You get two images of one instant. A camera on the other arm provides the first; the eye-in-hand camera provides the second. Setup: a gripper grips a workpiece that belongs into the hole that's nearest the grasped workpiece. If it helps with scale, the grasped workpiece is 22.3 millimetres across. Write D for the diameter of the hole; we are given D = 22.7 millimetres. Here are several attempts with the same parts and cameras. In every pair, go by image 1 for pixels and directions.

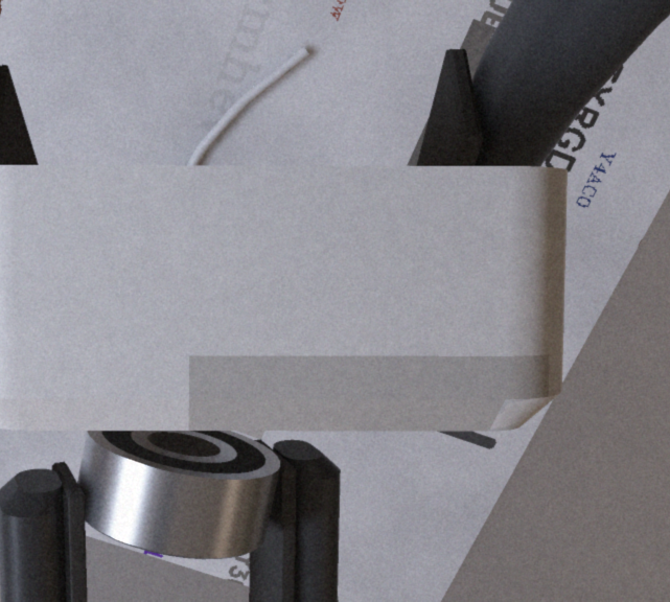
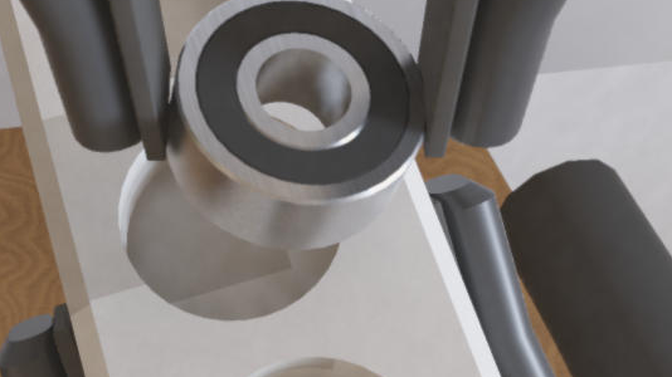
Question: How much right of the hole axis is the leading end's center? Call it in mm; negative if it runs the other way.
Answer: -6
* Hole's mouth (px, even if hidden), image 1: (234, 344)

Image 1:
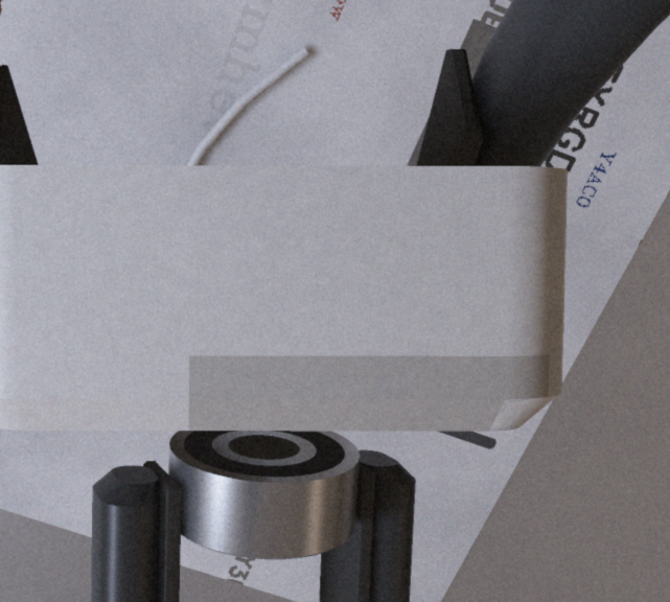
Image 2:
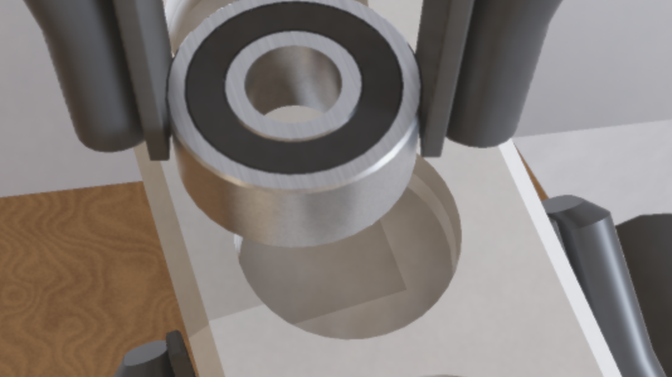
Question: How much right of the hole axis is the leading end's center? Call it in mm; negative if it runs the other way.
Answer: 3
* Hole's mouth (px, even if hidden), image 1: (234, 344)

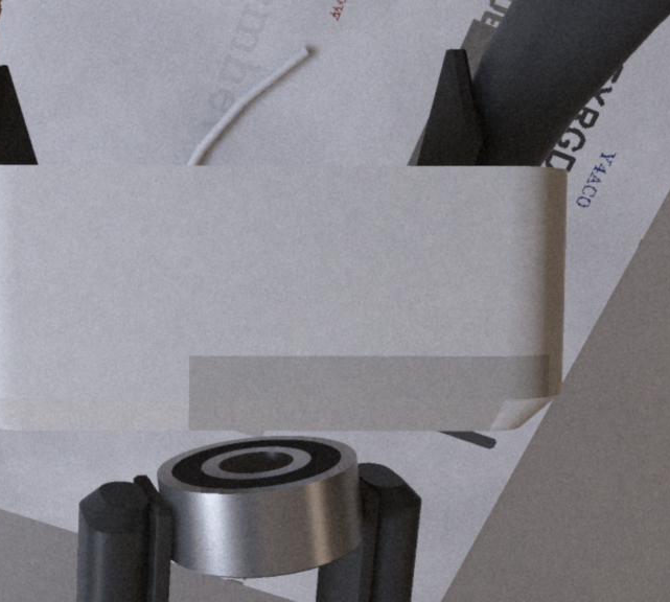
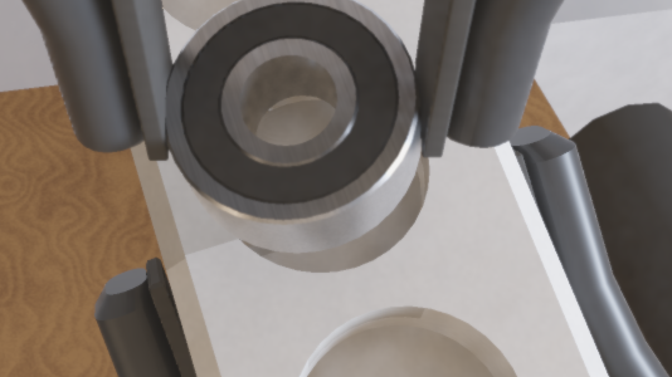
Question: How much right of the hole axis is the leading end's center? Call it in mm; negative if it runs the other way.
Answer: 2
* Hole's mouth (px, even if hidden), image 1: (234, 344)

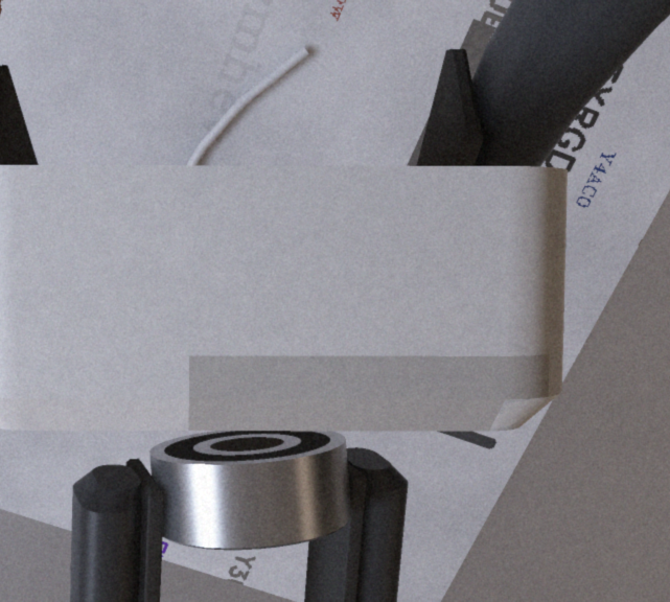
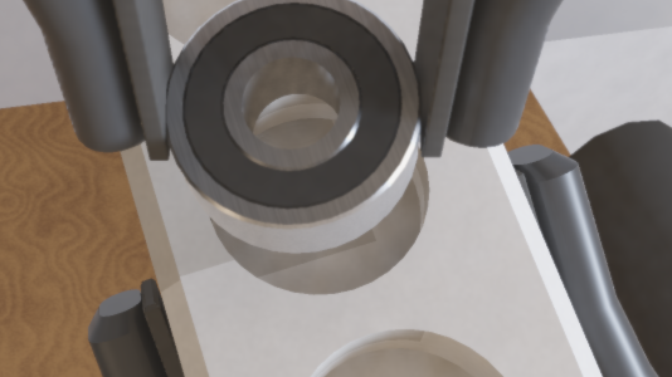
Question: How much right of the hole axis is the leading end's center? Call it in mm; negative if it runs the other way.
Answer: 2
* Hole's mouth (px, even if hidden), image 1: (234, 344)
